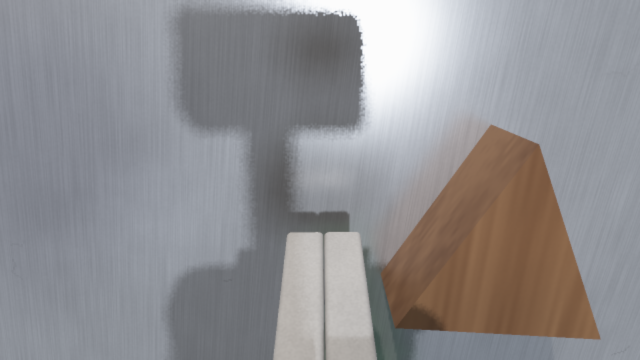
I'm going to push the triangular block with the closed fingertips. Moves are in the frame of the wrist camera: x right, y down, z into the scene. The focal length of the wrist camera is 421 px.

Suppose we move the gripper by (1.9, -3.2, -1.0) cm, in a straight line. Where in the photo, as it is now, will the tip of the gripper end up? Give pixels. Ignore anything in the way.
(386, 149)

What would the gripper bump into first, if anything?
Nothing

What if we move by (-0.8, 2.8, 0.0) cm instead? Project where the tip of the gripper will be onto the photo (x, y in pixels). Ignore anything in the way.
(298, 338)

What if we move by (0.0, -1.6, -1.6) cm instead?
(324, 204)

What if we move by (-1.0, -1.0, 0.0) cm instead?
(294, 219)

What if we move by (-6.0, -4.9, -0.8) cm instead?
(129, 95)
